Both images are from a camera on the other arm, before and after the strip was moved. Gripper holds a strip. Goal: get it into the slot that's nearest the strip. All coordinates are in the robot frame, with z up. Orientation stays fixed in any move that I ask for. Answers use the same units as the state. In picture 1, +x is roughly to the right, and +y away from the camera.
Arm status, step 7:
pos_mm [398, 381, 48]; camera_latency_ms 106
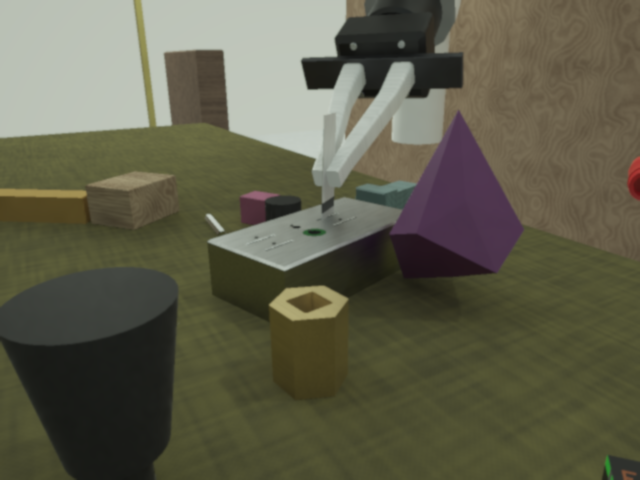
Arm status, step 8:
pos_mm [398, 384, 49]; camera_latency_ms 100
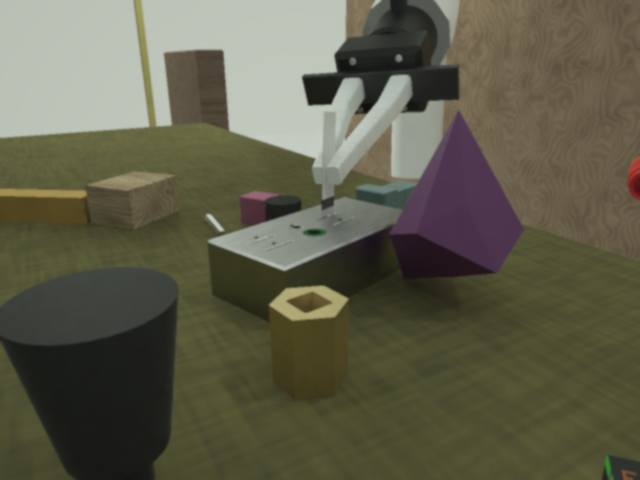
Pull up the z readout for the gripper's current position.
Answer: 49 mm
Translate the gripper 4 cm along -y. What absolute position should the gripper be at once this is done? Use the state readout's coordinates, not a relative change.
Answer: [398, 344, 49]
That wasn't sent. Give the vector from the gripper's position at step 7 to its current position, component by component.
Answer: [0, 3, 1]
